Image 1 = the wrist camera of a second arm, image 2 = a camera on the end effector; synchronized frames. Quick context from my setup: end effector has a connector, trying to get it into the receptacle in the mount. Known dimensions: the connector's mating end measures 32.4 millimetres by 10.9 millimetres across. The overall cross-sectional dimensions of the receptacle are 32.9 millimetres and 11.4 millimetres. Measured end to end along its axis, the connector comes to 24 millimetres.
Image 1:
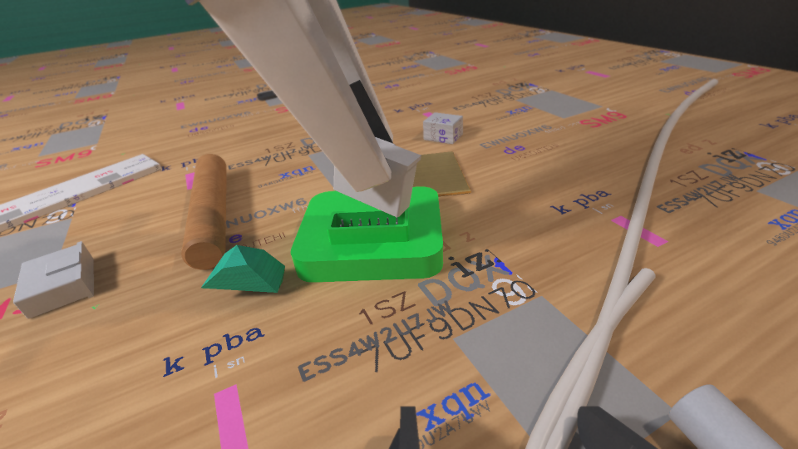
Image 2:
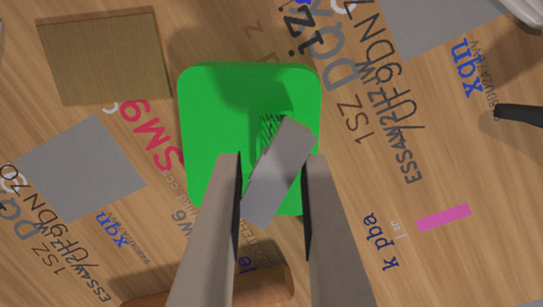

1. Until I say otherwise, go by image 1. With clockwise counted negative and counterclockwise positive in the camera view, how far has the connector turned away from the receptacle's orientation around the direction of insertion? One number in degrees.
-27°
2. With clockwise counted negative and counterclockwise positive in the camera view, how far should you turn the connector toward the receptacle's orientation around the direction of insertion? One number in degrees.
+27°
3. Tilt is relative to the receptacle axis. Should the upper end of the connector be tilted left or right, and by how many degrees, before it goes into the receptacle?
Left, 11 degrees
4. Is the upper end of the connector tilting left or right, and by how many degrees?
Right, 11 degrees
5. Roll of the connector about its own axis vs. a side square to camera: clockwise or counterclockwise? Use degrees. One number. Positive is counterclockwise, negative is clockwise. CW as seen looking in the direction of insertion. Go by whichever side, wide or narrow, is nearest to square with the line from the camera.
-29
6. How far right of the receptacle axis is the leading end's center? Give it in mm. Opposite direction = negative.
2.4
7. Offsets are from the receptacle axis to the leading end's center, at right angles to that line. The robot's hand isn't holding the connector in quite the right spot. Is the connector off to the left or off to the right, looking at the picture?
It's off to the right.
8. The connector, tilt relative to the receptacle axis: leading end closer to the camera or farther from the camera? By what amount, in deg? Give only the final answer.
4 degrees farther
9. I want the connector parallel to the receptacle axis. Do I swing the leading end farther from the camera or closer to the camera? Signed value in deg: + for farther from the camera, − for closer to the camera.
-4
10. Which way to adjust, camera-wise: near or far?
Far.
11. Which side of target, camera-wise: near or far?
Near.
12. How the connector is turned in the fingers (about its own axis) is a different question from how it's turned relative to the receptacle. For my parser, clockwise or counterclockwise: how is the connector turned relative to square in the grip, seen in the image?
clockwise
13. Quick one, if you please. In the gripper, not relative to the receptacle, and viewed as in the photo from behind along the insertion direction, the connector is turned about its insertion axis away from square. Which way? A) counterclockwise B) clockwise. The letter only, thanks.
B
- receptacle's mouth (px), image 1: (368, 218)
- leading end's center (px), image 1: (371, 197)
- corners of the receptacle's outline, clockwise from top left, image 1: (334, 213), (405, 209), (404, 224), (330, 227)
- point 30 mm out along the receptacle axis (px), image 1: (359, 158)
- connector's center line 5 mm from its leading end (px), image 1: (372, 188)
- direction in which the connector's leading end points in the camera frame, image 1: [-0.13, 0.78, 0.61]
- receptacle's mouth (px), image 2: (273, 152)
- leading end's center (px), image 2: (277, 159)
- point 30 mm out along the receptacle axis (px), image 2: (265, 188)
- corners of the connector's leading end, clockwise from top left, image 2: (285, 114), (311, 128), (270, 202), (244, 188)
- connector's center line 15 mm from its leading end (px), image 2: (275, 169)
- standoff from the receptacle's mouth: 12.3 mm
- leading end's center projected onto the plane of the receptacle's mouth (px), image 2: (279, 146)
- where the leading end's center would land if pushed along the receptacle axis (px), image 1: (374, 221)
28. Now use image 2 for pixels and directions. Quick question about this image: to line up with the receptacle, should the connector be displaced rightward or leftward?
It should be displaced leftward.
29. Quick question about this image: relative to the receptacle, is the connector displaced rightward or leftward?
It's displaced rightward.
